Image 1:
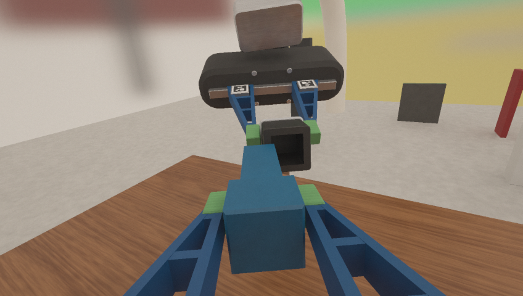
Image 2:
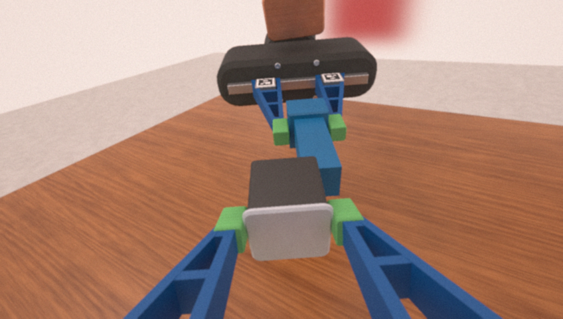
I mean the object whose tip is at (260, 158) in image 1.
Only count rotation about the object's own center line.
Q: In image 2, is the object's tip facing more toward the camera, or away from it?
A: toward
